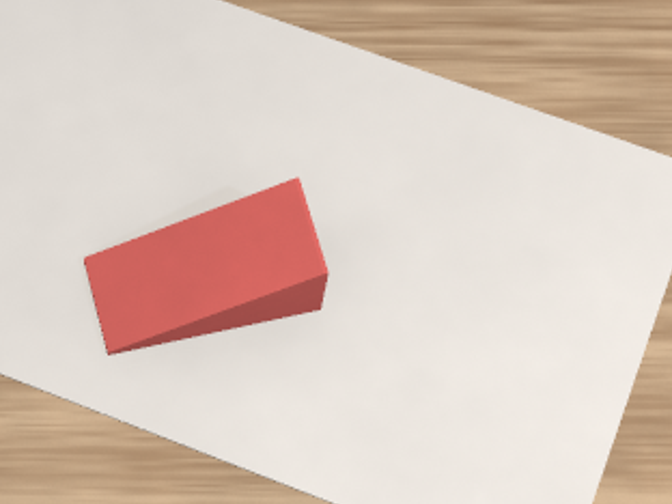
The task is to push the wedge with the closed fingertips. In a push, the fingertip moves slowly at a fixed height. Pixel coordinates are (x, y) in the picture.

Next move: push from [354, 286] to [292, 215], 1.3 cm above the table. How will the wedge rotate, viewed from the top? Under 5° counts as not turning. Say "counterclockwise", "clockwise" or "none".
counterclockwise
